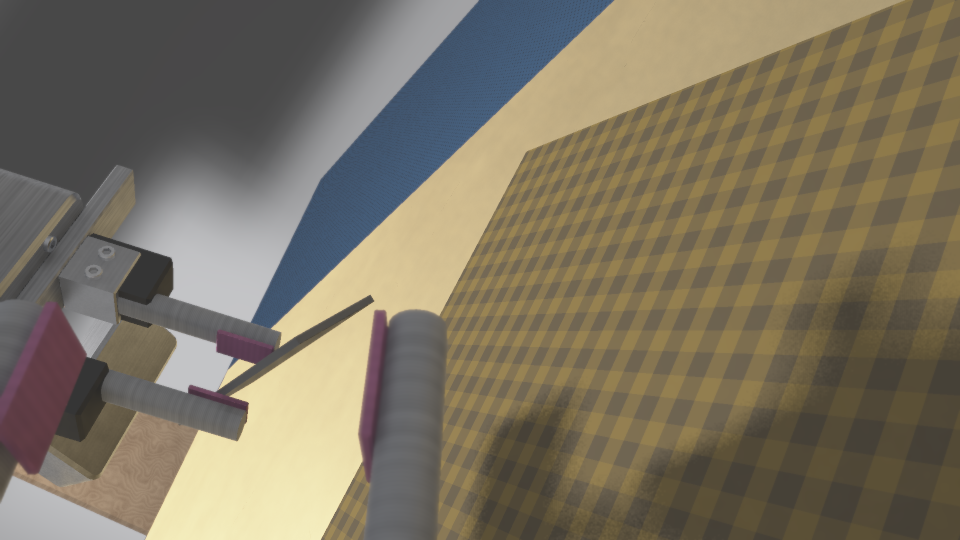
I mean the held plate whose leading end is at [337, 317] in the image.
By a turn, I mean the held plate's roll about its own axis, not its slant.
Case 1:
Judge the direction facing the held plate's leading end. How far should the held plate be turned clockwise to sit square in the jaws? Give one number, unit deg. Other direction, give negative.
-31
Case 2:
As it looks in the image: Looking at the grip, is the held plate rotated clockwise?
yes
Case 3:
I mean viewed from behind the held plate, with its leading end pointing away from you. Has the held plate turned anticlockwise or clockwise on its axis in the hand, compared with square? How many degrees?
31° anticlockwise
